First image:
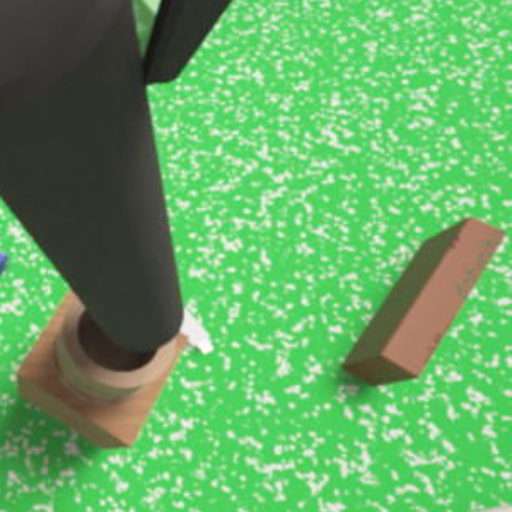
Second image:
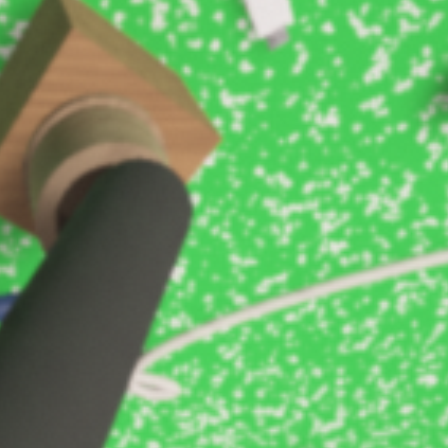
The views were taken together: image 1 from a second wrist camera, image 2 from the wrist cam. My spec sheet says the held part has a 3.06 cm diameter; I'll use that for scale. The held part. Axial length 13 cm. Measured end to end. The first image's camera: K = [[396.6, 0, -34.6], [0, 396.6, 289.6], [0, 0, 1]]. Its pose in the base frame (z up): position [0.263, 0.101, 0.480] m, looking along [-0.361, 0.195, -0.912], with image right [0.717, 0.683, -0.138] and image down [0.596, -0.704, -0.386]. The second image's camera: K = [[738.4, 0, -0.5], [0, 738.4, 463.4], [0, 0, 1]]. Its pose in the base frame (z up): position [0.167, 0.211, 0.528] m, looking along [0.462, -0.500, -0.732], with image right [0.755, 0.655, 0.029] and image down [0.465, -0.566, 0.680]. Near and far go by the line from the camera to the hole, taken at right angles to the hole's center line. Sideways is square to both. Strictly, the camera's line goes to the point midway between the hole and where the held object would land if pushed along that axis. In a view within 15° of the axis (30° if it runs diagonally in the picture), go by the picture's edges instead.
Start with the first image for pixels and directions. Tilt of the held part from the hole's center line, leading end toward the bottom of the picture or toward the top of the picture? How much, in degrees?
Down, 1.3°
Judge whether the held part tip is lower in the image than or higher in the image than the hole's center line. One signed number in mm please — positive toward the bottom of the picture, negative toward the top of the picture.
-5
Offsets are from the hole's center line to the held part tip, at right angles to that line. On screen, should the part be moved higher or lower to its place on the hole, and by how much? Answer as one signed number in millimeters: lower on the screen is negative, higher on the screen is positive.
-5 mm
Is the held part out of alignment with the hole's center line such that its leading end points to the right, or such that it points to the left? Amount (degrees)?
Right, 21.5°
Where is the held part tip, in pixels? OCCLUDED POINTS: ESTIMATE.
(140, 314)
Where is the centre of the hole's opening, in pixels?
(118, 332)
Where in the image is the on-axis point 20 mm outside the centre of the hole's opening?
(129, 316)
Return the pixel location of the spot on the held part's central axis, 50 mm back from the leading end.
(116, 261)
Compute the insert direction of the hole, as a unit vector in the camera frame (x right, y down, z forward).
[0.14, 0.39, 0.91]
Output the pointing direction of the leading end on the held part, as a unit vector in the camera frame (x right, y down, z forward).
[0.49, 0.36, 0.79]
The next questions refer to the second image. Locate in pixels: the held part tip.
(140, 209)
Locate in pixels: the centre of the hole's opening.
(108, 218)
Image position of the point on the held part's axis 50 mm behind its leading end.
(96, 292)
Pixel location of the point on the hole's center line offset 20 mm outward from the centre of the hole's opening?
(118, 249)
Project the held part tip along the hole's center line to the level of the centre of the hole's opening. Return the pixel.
(136, 200)
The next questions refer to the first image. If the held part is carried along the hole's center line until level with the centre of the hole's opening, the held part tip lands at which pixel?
(136, 320)
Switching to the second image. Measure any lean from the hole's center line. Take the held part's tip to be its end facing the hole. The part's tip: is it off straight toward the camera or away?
Away, by 9.6°.
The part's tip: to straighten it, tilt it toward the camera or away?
Toward, by 9.6°.
